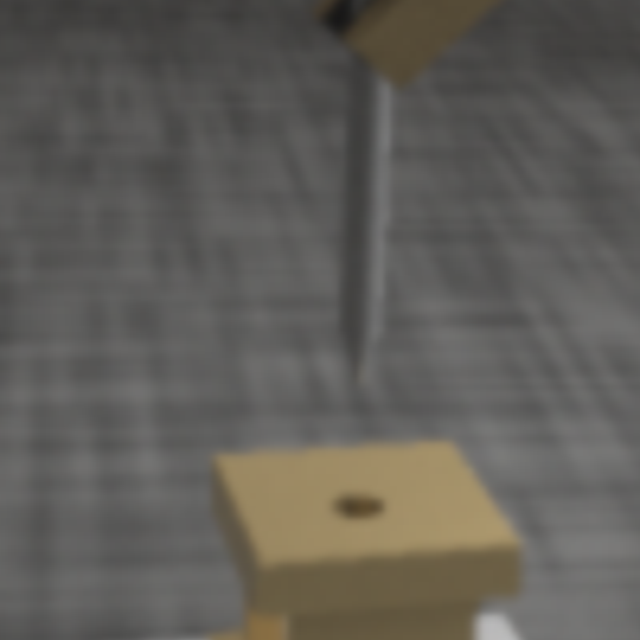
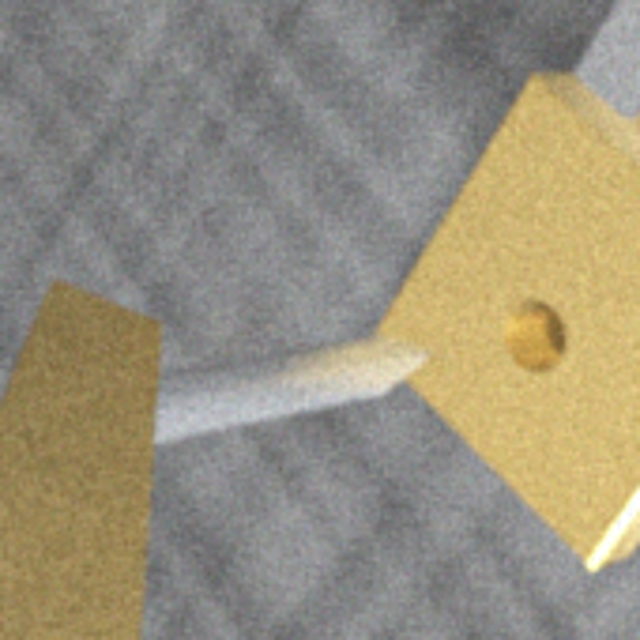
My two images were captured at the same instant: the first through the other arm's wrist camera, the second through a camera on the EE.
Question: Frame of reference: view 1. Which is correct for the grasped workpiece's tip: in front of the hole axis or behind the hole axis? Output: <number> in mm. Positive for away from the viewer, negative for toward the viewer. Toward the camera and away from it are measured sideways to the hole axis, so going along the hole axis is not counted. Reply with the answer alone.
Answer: -0.1

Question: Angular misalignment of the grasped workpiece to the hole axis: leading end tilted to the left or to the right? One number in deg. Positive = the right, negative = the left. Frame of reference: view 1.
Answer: 0

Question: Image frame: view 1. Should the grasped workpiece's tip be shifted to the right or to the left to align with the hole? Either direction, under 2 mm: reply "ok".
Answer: ok

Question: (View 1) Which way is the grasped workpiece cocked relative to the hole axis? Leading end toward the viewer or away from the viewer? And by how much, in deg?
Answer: 0°

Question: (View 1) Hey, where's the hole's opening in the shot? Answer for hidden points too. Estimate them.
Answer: (357, 506)

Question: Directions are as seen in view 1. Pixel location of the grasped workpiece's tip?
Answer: (357, 383)

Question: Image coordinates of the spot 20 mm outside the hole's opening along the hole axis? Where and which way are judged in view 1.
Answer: (365, 316)

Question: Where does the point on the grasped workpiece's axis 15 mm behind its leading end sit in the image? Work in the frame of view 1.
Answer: (363, 236)

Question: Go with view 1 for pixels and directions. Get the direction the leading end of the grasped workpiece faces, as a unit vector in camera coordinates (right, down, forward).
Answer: [-0.07, 0.95, 0.29]

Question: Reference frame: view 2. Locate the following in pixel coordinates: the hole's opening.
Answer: (534, 336)

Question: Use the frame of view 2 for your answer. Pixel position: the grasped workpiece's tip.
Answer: (427, 353)

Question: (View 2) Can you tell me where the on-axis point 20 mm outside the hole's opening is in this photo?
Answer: (370, 370)

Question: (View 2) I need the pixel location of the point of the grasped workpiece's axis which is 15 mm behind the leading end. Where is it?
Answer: (288, 380)

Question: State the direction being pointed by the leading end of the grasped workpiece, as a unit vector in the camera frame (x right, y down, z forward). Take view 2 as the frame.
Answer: [0.60, -0.05, 0.80]

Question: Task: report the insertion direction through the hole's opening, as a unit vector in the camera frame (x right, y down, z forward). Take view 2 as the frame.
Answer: [0.60, -0.05, 0.80]

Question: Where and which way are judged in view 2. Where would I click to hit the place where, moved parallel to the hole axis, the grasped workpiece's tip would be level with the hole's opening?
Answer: (530, 332)

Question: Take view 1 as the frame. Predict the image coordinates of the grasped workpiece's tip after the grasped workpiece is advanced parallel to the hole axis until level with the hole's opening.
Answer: (352, 506)

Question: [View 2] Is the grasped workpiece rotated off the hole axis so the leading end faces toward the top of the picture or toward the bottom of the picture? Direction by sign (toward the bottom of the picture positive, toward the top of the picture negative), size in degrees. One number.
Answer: 0

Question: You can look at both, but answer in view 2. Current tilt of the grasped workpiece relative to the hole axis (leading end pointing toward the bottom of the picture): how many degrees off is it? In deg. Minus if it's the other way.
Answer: 0
